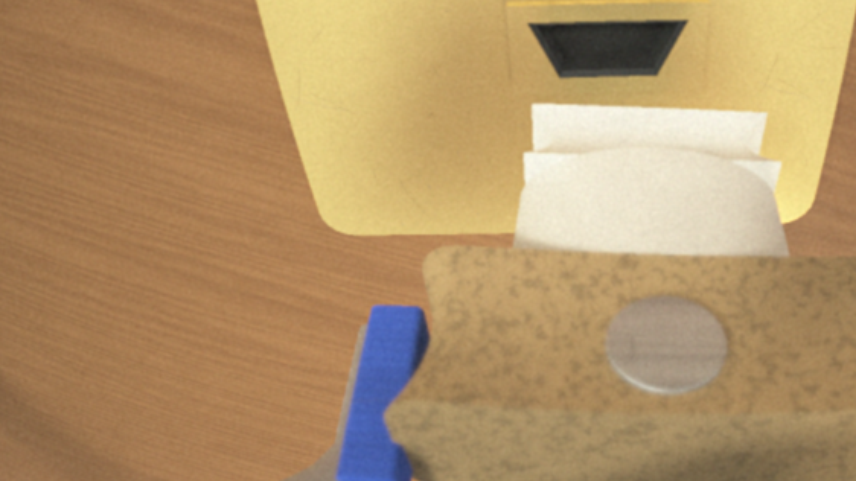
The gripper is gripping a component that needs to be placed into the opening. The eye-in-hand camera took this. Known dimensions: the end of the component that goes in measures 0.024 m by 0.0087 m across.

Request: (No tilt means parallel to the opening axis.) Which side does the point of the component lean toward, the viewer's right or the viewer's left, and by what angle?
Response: The viewer's right, 4°
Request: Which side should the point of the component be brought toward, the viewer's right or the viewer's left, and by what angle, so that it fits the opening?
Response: The viewer's left, 4°
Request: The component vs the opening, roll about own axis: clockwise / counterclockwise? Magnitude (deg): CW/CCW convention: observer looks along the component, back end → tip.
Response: 2° clockwise
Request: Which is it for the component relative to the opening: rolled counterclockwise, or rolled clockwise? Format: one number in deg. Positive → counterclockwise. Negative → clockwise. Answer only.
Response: -2
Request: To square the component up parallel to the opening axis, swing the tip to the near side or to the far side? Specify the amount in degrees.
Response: 1° to the near side
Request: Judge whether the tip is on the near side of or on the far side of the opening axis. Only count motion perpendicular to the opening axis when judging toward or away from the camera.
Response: Far side
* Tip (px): (645, 129)
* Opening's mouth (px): (608, 49)
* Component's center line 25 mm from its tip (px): (651, 244)
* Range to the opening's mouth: 12.7 cm
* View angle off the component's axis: 36°
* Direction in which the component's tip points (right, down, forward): [0.04, -0.61, 0.79]
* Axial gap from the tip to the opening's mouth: 22 mm
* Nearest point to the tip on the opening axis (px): (616, 119)
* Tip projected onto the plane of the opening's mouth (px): (634, 59)
